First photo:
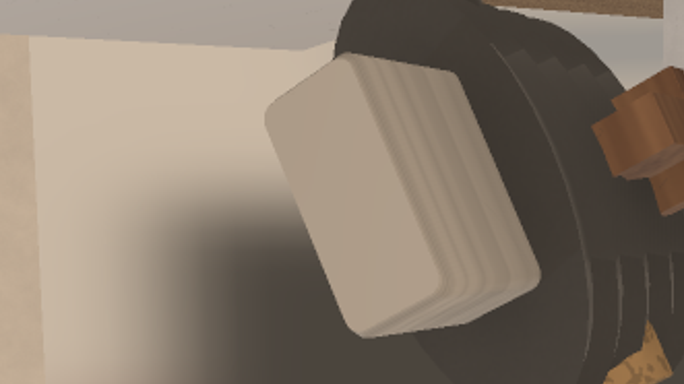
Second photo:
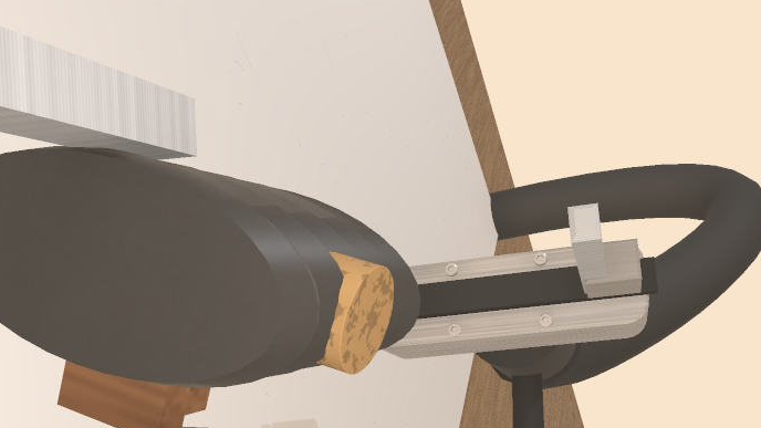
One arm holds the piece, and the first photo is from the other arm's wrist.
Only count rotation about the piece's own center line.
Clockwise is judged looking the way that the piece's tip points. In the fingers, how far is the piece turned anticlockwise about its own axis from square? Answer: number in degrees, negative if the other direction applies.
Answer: -17
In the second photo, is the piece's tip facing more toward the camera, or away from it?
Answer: Away
